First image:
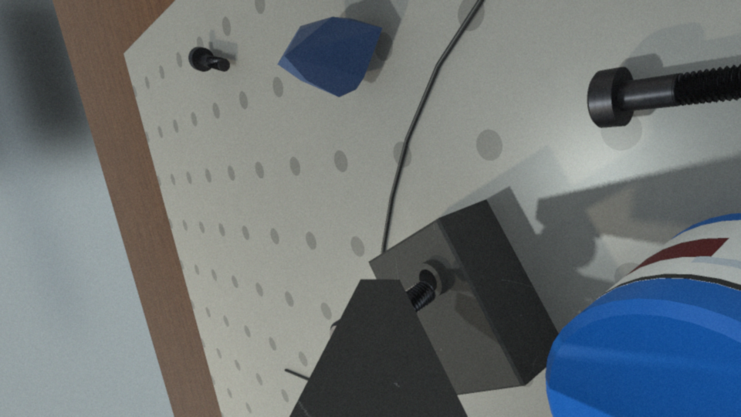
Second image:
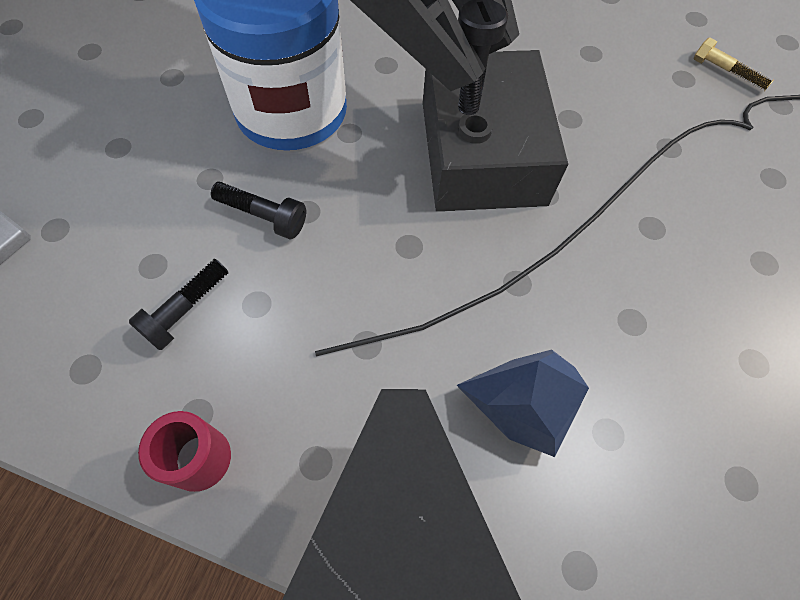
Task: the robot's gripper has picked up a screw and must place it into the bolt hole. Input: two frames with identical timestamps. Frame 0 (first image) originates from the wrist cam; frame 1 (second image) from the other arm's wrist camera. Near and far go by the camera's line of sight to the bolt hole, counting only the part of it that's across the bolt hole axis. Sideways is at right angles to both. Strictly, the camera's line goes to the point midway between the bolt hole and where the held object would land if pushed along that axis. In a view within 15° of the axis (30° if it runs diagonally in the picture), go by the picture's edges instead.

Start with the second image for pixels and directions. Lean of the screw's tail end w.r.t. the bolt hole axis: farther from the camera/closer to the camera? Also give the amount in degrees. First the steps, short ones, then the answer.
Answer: If it were straight, the screw would be seen about 45° from end-on
It's seen about 50° from end-on
Its tail end leans 50 - 45 = 5° farther from the camera, so its tip points closer to the camera
So: farther, 5°
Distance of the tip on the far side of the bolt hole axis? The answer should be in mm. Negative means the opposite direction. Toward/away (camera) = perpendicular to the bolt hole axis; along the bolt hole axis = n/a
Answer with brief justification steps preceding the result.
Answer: The second image: tip at [468, 108], bolt hole at [476, 124]
The first image: tip at [426, 290], bolt hole at [427, 280]
Let g be the gap along the axis, d the offset away from the second image's camera, and s the offset to the right in the second image
s ≈ -4.0 mm
In the second image it looks 4.9 mm out along the axis: 0.69 g + 0.72 d + 0.01 s = 4.9
In the first image it looks 2.8 mm across the axis (down is positive): 0.95 d - 0.3 s = 2.8
Solving: g = 5.4 mm, d = 1.7 mm
So: 1.7
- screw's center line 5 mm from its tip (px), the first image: [417, 297]
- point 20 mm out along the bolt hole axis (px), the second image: [485, 81]
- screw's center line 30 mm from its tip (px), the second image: [480, 31]
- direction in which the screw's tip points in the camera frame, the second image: [-0.01, 0.50, 0.87]
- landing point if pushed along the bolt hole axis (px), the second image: [466, 118]
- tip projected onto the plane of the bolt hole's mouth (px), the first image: [437, 285]
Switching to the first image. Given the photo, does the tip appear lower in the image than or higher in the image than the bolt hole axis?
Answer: lower
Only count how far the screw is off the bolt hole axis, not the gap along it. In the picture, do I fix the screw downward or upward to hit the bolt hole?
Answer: Fix it upward in the picture.
